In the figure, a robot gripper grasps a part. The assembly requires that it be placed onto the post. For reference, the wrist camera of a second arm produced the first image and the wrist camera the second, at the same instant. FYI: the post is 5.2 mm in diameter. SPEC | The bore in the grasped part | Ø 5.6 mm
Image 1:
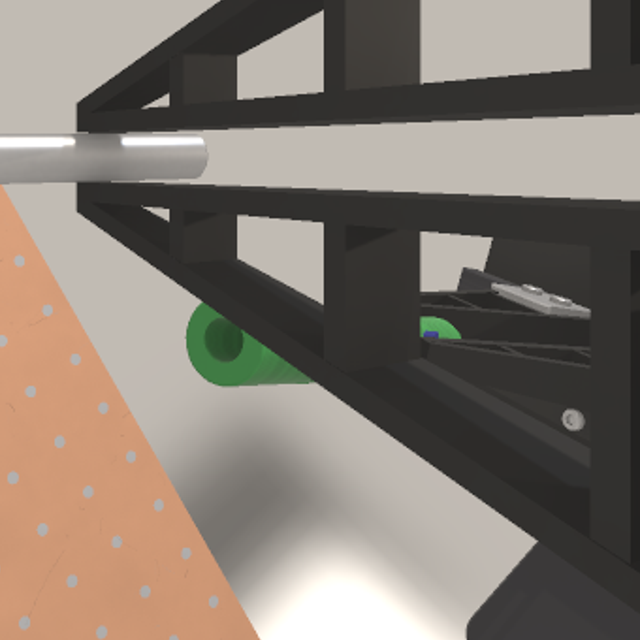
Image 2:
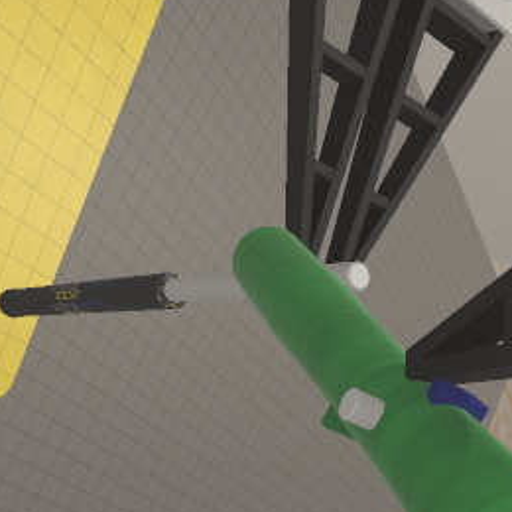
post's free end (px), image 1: x=197, y=156
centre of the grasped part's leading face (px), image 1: x=223, y=339
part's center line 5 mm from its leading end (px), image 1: x=242, y=340
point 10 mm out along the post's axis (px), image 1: x=267, y=155
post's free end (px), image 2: x=359, y=275
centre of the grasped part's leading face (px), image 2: x=268, y=262
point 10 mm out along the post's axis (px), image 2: x=396, y=273
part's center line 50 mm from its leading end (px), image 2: x=378, y=390
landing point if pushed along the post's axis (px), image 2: x=241, y=265
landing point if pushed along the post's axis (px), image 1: x=168, y=346

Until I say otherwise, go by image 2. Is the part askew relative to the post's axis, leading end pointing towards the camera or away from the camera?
away

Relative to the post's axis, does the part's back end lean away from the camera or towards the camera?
towards

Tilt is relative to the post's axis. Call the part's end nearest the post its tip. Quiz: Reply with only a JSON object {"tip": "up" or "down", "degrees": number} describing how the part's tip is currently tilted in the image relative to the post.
{"tip": "up", "degrees": 17.8}

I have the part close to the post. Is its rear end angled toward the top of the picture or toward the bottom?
Bottom

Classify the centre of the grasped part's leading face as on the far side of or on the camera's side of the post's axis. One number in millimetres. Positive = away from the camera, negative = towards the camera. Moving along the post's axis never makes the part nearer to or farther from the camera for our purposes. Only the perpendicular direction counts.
-23.7

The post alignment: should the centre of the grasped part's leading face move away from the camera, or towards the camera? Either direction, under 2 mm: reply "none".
away

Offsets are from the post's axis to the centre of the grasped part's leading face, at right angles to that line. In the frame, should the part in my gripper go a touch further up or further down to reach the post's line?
down

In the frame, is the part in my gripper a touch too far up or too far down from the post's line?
up

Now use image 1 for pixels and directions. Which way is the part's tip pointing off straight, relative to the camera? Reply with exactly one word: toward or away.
toward

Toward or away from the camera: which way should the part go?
Toward the camera

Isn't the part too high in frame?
No

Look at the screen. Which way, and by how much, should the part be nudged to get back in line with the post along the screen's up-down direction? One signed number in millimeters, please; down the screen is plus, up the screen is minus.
-21.9 mm
